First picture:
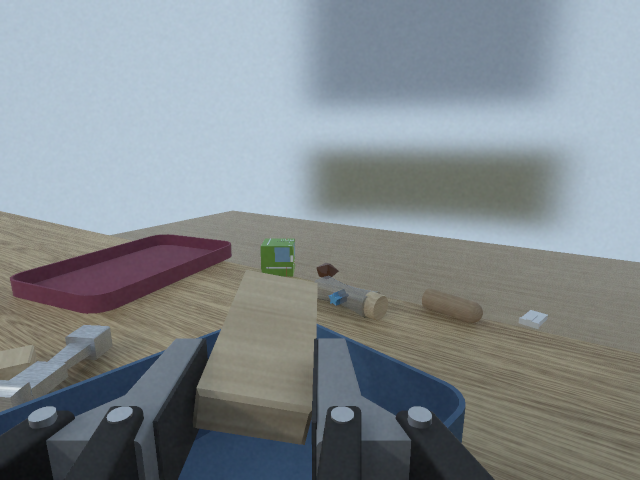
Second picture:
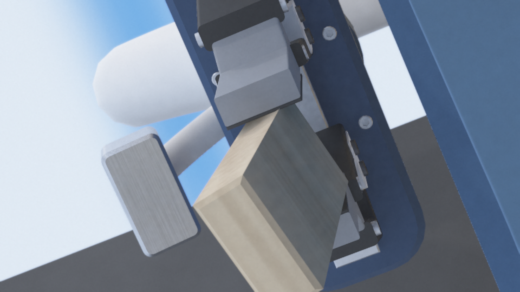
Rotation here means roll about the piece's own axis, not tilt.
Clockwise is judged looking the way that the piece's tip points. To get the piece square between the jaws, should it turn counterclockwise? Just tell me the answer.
Yes
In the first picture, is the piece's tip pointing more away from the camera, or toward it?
Away
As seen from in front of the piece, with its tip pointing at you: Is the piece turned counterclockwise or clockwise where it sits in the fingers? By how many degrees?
Counterclockwise, 12°
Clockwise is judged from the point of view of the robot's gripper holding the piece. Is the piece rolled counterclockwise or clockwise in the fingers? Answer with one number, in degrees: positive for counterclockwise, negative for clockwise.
-12
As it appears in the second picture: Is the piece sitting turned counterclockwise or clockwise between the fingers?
Counterclockwise
